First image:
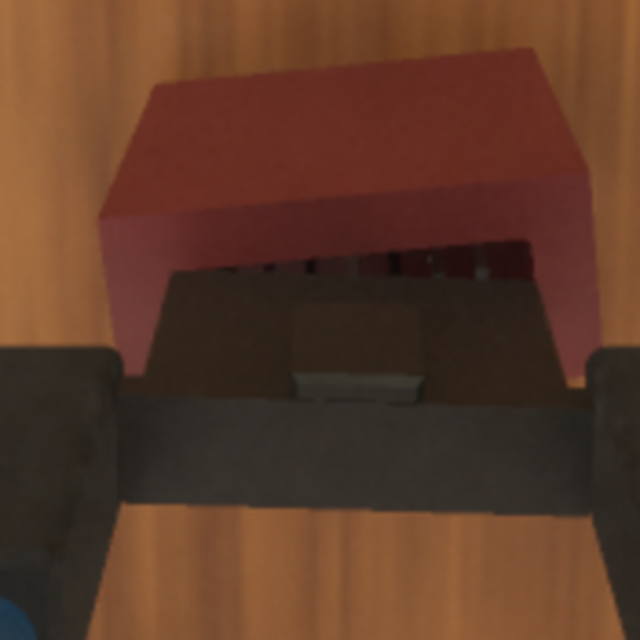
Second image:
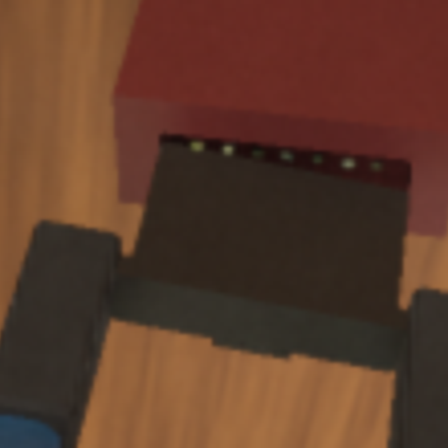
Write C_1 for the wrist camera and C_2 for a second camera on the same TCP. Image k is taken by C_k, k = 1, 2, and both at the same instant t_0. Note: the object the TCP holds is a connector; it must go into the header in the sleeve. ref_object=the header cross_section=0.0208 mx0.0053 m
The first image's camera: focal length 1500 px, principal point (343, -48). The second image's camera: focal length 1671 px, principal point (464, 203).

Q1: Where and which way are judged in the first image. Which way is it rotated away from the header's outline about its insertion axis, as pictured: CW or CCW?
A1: CW
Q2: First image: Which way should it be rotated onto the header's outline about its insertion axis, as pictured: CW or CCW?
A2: CCW
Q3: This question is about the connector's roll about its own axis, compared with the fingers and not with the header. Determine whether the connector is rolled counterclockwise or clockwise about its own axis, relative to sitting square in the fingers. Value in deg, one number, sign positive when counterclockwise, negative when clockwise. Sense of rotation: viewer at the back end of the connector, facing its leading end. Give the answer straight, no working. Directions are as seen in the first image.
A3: -2
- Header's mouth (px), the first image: (353, 298)
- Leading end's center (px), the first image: (353, 314)
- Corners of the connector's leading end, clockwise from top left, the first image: (169, 267), (538, 278), (533, 361), (169, 350)
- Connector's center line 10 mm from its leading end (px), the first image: (354, 404)
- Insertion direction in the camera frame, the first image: [0.00, -0.21, 0.98]
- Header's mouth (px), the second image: (285, 169)
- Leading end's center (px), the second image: (283, 185)
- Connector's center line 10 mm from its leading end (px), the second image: (266, 276)
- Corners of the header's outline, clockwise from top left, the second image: (158, 132), (413, 160), (407, 205), (160, 177)
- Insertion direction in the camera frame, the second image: [0.05, -0.72, 0.69]
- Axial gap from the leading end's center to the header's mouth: 2 mm
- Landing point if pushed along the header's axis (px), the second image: (286, 168)
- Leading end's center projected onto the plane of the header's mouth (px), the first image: (352, 299)
